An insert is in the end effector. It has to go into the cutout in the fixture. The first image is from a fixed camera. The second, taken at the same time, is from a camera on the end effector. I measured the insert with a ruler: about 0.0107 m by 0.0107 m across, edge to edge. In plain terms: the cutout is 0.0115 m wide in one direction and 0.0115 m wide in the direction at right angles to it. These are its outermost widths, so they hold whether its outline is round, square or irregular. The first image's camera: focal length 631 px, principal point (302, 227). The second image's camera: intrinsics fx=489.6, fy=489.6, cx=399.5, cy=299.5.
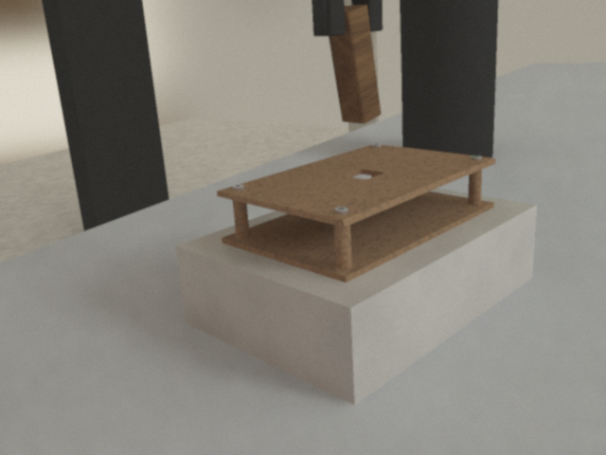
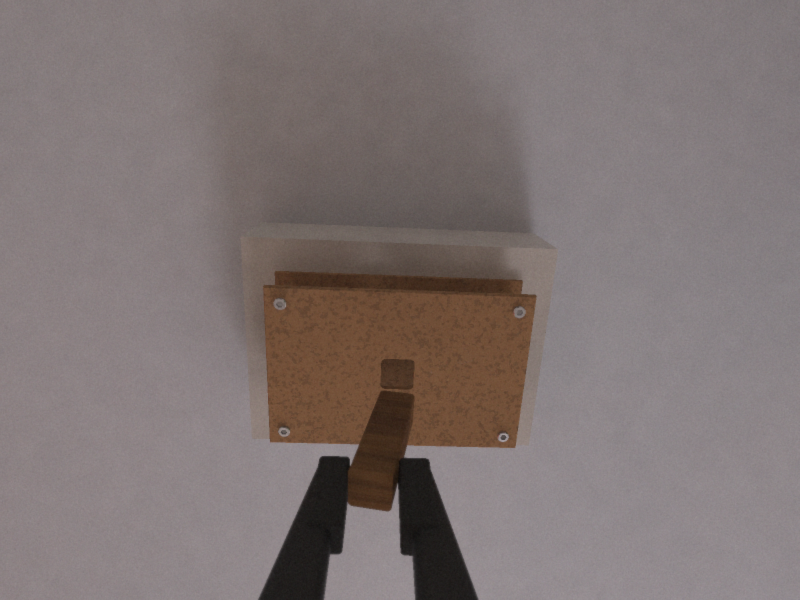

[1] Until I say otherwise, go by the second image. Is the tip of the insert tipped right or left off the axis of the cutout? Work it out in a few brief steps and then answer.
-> Tip at (396, 407)
30 mm back along its center line: (376, 469)
If it were straight, that would be at (398, 470)
The difference has a component of 22.4 px left
At about 4.02 px/mm, that's 22.4 / 4.02 = 5.6 mm
Its rear end leans asin(5.6 / 30) = 11° that way, so its tip points right
=> right

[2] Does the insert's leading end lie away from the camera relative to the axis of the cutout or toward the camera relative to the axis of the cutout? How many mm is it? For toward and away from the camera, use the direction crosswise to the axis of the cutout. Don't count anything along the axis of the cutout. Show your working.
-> The second image: tip at (396, 407), cutout at (397, 374)
The first image: tip at (361, 117), cutout at (363, 173)
Let g be the gap along the axis, d the offset away from the second image's camera, and s the offset to the right in the second image
s ≈ -0.8 mm
In the second image it looks 10.0 mm out along the axis: 0.45 g + 0.89 d = 10.0
In the first image it looks 20.0 mm out along the axis: 0.97 g - 0.14 d + 0.2 s = 20.0
Solving: g = 20.9 mm, d = 0.7 mm
=> away, 0.7 mm

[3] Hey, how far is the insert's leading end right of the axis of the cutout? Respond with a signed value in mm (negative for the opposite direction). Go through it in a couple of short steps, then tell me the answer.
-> Tip at (396, 407), cutout at (397, 374)
Gap along the axis ≈ 20.9 mm
Pushed straight in, it lands at (395, 375)
Its miss has a component of 2.2 px left
Scale that way ≈ 2.88 px/mm
Offset = 2.2 / 2.88 = 0.8 mm
=> -0.8

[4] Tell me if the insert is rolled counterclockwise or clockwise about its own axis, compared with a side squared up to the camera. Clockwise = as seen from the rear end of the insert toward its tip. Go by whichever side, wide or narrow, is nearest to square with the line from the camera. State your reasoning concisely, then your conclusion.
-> Across its tip, its midline runs from (379, 405) to (413, 409)
Square to the camera, that would run from (379, 401) to (413, 412)
So it's rolled about 13° counterclockwise
=> counterclockwise
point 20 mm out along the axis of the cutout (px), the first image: (361, 119)
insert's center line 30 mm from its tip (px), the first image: (349, 32)
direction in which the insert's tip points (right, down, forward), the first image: [0.18, 0.88, 0.45]
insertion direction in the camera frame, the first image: [0.06, 0.94, 0.32]
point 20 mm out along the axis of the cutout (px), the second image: (398, 404)
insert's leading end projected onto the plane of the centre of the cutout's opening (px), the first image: (363, 174)
